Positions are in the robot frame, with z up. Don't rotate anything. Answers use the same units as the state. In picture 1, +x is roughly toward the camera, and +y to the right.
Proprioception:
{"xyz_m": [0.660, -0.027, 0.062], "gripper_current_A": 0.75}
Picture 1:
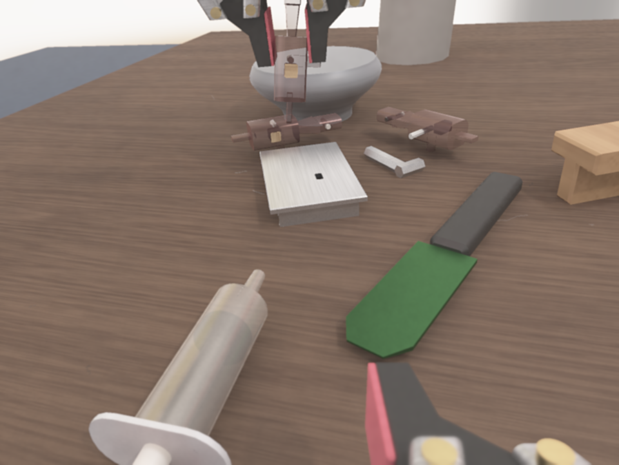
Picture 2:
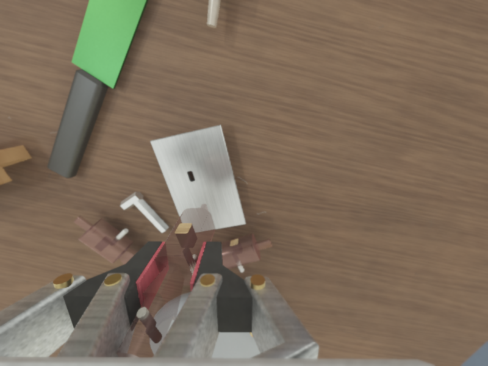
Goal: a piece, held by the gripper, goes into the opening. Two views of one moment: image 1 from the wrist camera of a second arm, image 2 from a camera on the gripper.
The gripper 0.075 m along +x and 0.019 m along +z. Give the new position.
[0.735, -0.027, 0.081]
